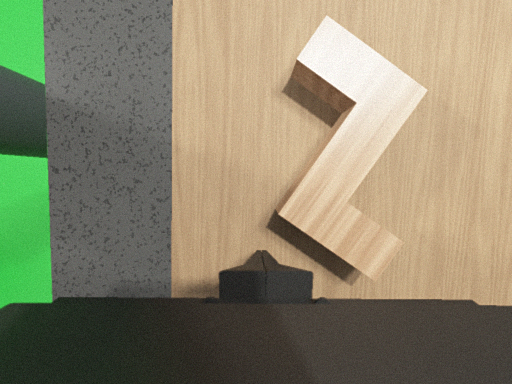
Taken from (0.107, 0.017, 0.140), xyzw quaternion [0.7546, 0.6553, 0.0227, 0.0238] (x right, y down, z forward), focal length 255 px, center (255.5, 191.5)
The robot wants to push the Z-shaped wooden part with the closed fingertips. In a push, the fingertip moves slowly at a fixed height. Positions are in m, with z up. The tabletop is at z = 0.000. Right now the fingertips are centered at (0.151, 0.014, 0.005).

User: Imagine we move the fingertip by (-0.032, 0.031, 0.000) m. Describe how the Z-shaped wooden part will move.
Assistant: It slides along with almost no turn.

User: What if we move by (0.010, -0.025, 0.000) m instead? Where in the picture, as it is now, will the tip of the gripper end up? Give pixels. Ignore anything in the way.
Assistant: (218, 281)
